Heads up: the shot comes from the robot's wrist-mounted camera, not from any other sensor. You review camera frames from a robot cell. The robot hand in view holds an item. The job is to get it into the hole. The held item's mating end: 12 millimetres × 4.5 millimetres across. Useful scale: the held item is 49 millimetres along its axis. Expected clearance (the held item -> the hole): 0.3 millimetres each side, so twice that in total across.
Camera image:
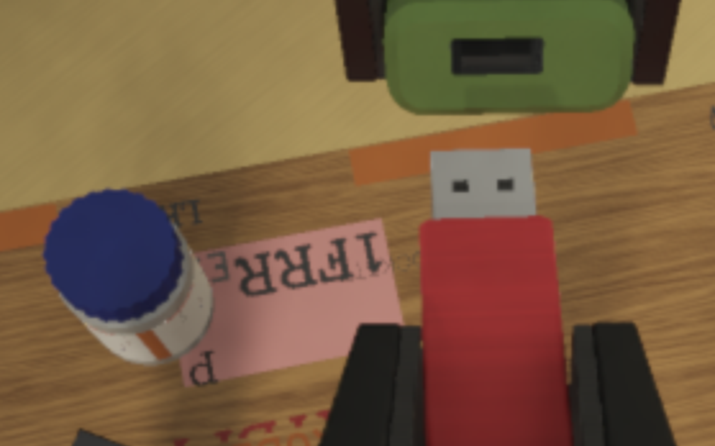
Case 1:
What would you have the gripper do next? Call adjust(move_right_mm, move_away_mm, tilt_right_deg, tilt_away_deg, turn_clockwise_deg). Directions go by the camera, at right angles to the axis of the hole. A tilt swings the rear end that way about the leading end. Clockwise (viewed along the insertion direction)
adjust(3.1, -2.6, 0, -21, -1)

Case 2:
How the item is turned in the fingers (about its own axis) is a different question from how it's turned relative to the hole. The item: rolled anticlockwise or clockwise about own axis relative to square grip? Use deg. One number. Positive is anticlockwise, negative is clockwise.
-2

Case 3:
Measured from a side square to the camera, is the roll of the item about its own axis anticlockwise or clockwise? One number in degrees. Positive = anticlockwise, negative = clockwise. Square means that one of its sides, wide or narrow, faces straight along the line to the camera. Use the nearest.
-3
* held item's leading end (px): (480, 161)
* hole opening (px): (497, 56)
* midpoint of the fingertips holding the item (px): (496, 389)
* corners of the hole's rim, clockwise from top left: (450, 38), (544, 37), (543, 73), (451, 75)
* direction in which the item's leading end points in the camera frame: [-0.05, -0.88, 0.48]
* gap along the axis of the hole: 25 mm
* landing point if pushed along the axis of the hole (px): (475, 76)
